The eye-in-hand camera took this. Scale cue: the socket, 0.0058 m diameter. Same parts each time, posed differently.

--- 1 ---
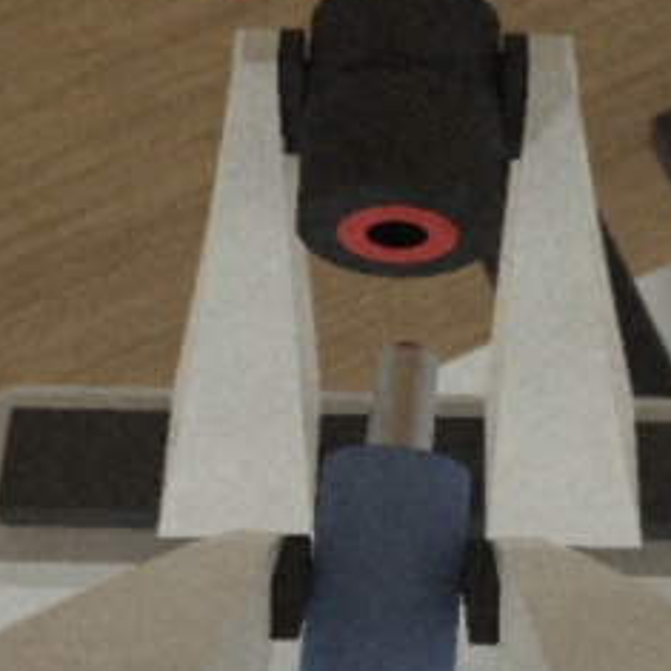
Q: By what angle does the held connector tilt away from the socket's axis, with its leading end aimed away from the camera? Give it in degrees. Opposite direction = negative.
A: -0.2
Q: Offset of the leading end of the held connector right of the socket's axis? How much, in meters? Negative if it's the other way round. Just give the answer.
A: 0.001
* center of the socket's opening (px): (397, 234)
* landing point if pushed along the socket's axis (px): (412, 238)
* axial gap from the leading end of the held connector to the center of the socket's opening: 0.011 m

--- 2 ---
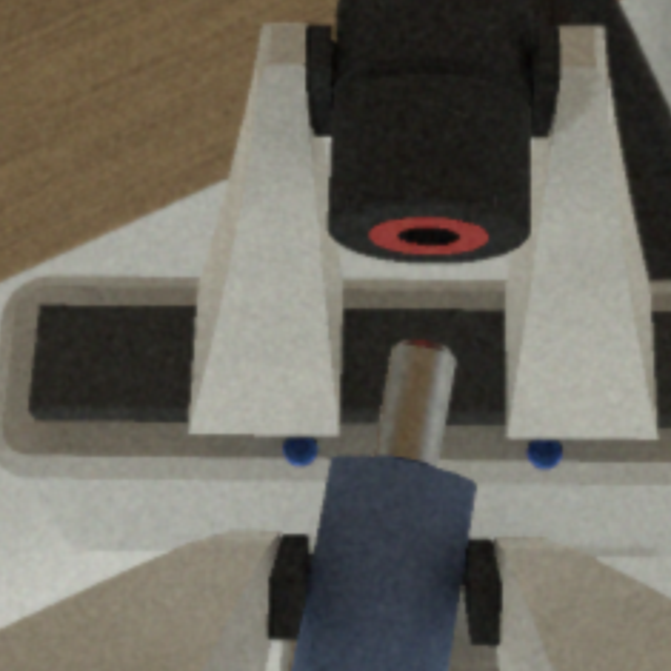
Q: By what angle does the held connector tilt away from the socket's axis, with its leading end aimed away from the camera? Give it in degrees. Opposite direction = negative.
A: -0.5
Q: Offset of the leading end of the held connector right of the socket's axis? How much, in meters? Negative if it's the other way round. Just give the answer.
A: 0.000
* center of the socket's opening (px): (428, 236)
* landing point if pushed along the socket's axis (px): (427, 218)
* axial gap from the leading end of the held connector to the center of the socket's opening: 0.011 m

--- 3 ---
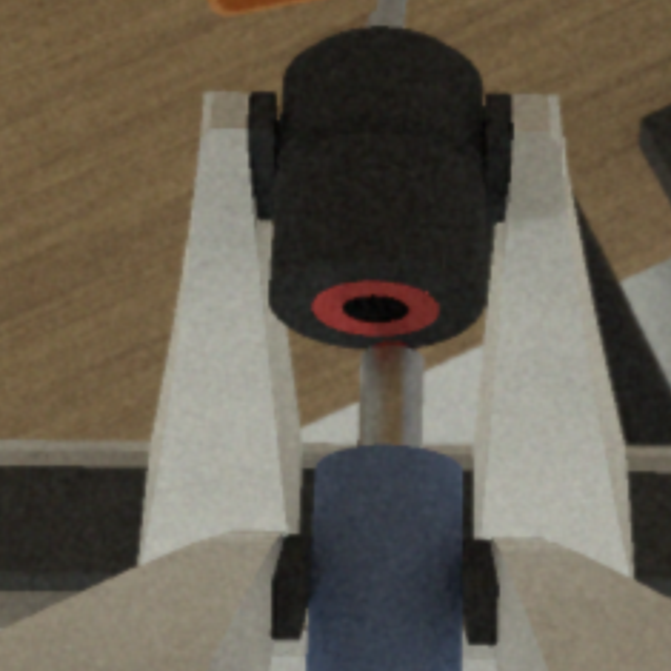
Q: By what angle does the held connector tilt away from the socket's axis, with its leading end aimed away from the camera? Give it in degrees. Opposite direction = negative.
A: 0.0
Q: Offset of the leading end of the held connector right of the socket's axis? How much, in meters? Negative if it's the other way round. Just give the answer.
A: 0.002
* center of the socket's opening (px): (375, 308)
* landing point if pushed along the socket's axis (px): (393, 332)
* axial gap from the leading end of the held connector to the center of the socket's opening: 0.002 m

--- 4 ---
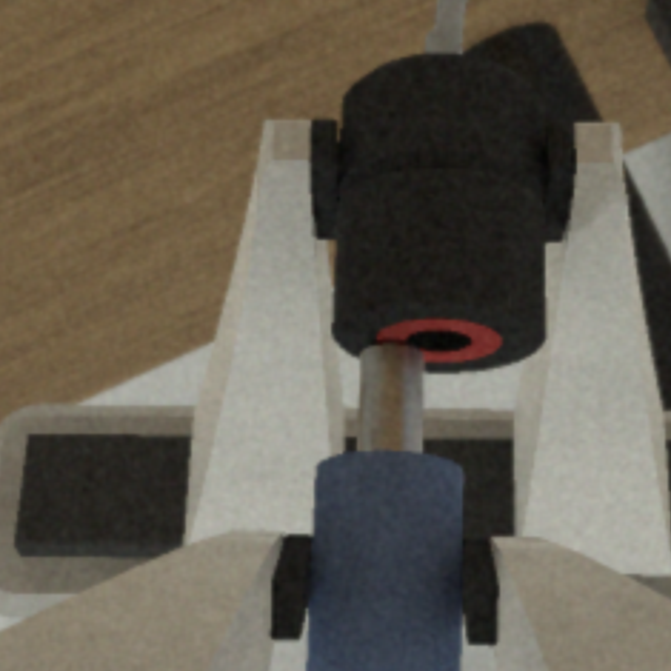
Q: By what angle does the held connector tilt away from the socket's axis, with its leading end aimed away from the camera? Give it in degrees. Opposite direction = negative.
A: 0.0
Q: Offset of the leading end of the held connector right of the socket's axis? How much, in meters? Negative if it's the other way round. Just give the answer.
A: -0.004
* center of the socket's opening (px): (438, 340)
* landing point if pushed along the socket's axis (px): (392, 344)
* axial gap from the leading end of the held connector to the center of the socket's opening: 0.000 m

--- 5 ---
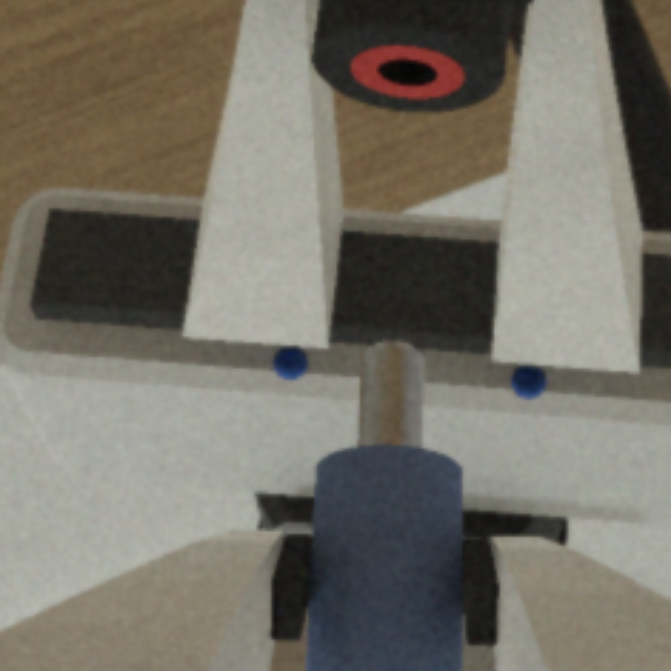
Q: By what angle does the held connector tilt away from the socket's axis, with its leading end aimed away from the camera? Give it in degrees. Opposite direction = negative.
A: 6.6
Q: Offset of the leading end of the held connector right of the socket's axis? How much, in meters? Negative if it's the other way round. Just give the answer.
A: 0.001
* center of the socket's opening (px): (407, 72)
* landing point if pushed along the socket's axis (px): (421, 64)
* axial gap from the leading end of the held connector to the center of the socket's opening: 0.028 m

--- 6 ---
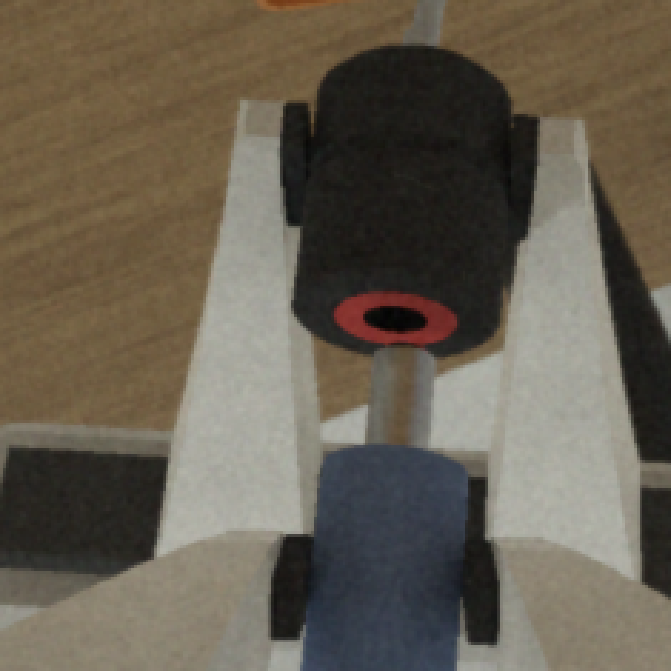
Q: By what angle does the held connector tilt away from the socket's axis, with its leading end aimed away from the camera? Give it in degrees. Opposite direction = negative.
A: 0.0
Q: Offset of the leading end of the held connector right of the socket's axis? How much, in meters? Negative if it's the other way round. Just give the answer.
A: 0.001
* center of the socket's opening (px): (395, 319)
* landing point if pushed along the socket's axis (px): (407, 322)
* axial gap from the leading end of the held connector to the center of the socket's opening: 0.003 m

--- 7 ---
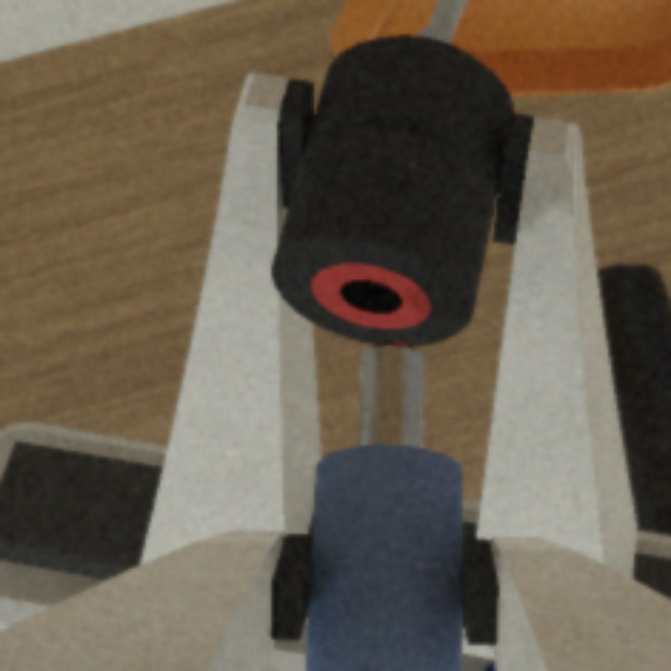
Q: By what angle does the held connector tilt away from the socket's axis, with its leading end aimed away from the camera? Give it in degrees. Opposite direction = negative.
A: -3.4
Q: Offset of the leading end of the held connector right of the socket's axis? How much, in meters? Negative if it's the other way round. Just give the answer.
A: 0.003
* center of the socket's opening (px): (370, 296)
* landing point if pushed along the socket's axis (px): (403, 303)
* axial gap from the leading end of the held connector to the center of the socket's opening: 0.005 m

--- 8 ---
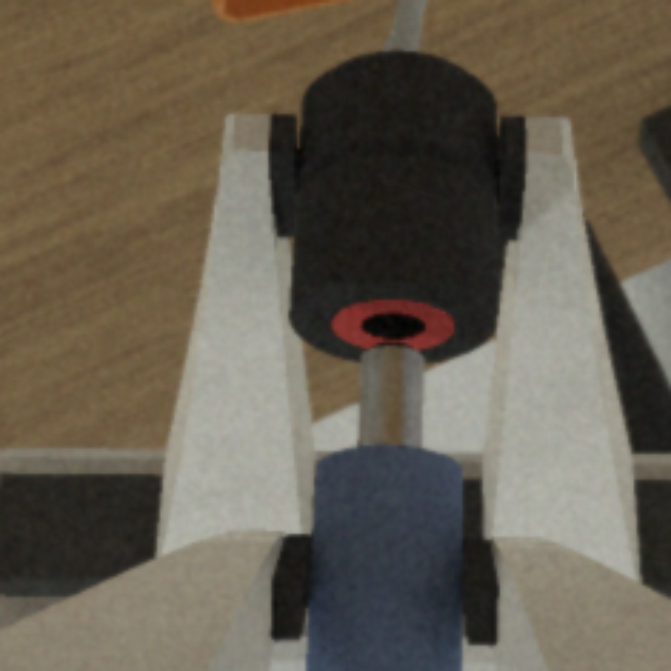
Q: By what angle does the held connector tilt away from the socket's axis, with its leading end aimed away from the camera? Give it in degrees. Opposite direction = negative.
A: 0.0
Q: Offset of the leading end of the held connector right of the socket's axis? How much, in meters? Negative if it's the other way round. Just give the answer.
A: 0.000
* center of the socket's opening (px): (393, 326)
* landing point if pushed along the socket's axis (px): (393, 326)
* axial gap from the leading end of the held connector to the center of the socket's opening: 0.002 m
